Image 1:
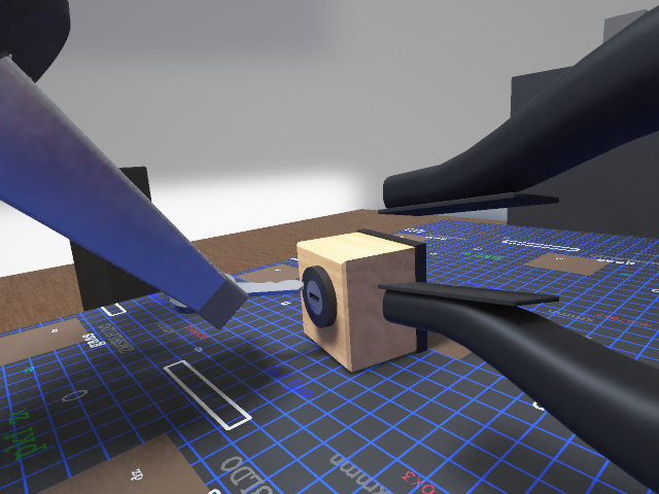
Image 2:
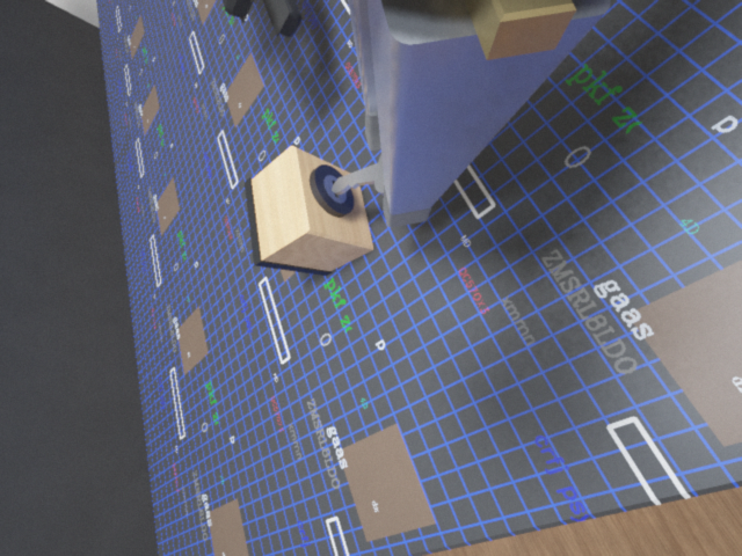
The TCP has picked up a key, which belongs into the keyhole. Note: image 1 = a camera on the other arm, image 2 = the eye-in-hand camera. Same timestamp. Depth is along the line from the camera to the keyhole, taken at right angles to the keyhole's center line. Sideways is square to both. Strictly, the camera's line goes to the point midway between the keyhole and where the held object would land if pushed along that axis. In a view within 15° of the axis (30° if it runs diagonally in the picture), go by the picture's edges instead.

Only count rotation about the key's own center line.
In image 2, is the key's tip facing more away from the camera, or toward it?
away
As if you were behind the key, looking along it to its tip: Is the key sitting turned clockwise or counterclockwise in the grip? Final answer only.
clockwise
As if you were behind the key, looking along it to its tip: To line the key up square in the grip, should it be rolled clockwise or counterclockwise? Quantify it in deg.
15° counterclockwise
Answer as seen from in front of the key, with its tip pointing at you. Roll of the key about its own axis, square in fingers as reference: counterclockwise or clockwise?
counterclockwise
